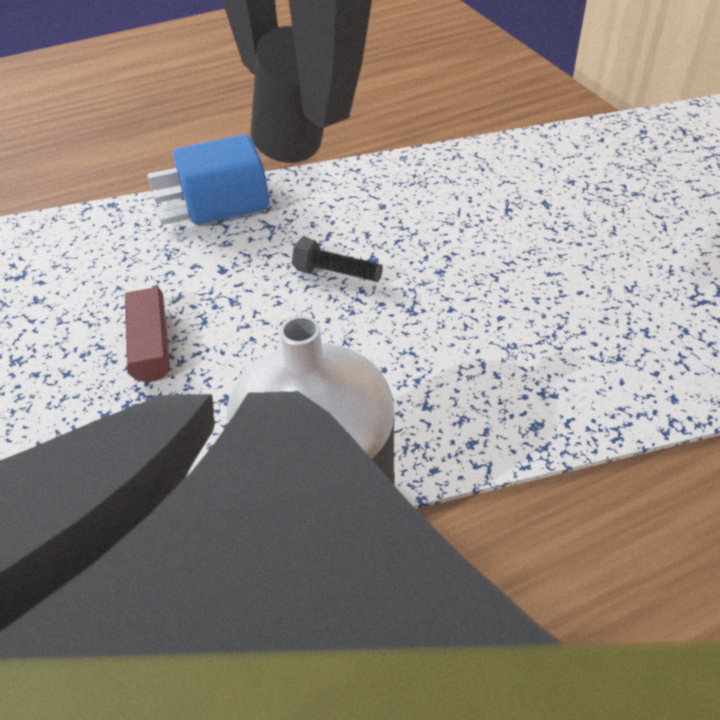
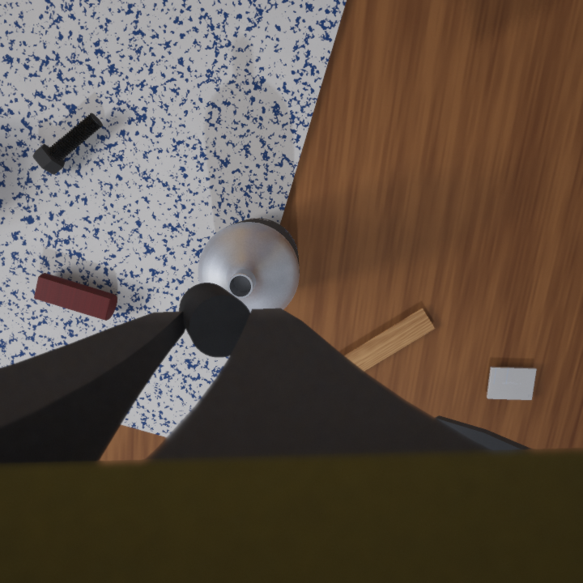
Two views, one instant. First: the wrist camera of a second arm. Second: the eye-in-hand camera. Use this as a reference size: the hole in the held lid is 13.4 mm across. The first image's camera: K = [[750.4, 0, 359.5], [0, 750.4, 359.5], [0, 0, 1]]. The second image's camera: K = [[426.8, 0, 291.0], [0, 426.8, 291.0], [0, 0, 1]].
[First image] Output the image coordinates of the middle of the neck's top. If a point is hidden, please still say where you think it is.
[299, 329]
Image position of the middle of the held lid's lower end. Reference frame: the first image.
[286, 135]
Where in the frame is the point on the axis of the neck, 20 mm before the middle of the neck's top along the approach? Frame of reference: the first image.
[292, 277]
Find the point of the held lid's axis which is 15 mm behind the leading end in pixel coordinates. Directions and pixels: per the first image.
[292, 88]
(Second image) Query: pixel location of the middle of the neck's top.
[240, 286]
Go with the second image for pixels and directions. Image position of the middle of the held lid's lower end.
[206, 308]
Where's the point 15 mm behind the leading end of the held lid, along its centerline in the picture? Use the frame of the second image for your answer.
[215, 319]
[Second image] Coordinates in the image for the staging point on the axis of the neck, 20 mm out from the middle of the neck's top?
[234, 295]
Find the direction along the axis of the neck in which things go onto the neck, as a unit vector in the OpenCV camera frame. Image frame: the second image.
[0.01, -0.20, 0.98]
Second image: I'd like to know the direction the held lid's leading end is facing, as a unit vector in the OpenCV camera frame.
[-0.35, -0.16, 0.92]
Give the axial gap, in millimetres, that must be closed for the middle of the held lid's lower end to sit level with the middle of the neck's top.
59.9 mm
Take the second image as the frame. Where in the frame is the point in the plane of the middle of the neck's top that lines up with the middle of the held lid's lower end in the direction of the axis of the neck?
[233, 276]
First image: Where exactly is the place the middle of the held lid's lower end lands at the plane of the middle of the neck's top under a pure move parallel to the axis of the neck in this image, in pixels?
[308, 317]
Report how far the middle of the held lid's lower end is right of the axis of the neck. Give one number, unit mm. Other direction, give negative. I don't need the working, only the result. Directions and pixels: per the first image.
2.8
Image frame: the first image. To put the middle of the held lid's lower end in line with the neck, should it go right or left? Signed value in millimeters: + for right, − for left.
-2.8
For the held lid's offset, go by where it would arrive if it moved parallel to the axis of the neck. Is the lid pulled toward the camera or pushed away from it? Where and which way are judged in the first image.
pushed
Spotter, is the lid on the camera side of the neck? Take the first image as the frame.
No
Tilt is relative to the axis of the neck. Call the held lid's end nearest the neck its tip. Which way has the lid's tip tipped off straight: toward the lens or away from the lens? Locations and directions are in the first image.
Away from the lens, by 19°.
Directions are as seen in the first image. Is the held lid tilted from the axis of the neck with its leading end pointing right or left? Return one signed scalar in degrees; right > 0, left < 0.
-10
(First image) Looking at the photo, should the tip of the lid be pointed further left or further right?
It should be pointed further right.
